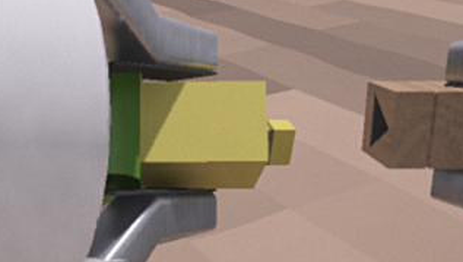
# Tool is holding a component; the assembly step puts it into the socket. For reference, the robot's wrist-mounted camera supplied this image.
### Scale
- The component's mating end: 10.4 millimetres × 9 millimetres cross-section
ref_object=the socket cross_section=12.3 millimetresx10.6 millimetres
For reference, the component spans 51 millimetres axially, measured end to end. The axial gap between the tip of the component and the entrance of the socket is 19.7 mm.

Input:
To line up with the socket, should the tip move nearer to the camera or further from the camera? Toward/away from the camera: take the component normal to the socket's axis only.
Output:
further

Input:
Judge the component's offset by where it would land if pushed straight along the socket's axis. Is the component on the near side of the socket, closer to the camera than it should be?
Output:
Yes

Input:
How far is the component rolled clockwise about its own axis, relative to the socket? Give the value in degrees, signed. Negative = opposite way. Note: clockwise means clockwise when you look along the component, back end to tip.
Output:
-28.9

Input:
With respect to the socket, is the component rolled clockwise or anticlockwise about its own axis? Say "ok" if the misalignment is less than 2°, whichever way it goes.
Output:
anticlockwise

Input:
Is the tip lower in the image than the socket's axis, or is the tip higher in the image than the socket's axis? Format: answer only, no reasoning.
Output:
lower

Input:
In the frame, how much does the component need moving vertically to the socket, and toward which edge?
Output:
3.1 mm, toward the top edge

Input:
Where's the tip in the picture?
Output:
(291, 138)

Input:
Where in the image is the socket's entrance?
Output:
(377, 123)

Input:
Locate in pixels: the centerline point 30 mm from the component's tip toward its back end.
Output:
(151, 139)

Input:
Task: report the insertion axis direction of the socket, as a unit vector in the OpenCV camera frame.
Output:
[1.00, 0.00, -0.04]

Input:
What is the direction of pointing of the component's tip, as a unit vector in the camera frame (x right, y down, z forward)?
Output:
[1.00, 0.00, -0.07]

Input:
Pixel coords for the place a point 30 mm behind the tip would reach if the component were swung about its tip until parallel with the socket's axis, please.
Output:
(151, 138)

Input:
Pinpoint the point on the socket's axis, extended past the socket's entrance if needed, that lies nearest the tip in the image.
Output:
(287, 123)

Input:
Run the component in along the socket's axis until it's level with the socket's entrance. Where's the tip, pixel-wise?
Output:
(384, 137)

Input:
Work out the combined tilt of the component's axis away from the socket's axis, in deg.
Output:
1.9°
